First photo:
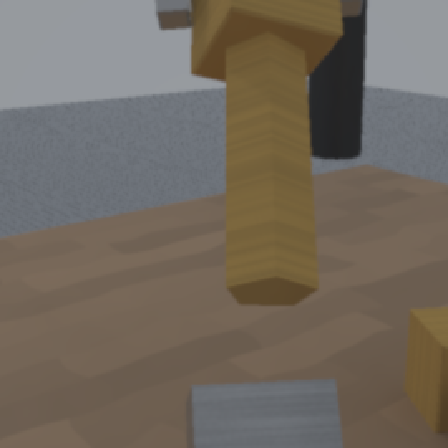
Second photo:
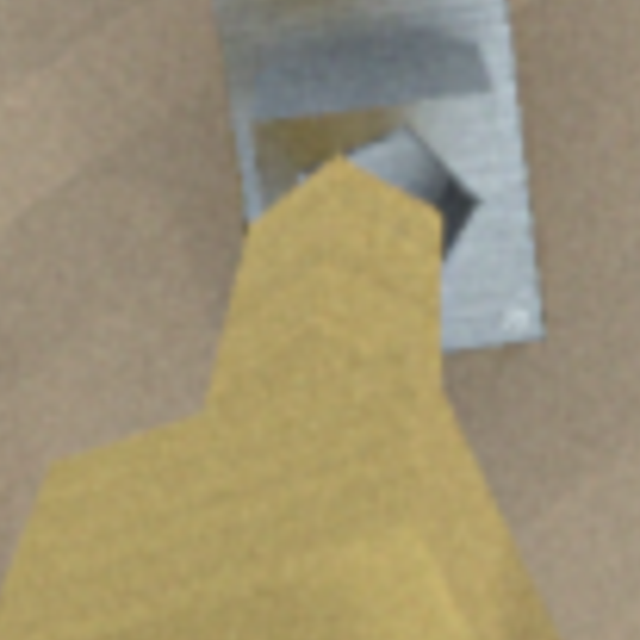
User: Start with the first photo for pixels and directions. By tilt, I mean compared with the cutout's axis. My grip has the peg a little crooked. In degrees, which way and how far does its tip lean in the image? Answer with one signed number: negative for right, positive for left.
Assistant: 3°
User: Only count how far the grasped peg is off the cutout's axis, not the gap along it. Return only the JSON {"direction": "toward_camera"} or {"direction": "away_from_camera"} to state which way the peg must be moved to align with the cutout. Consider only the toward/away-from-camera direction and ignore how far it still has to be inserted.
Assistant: {"direction": "away_from_camera"}
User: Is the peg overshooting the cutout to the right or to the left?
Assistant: right
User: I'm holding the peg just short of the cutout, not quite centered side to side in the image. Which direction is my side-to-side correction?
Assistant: Leftward.
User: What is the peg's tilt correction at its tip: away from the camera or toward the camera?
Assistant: The tip needs 5° away from the camera.
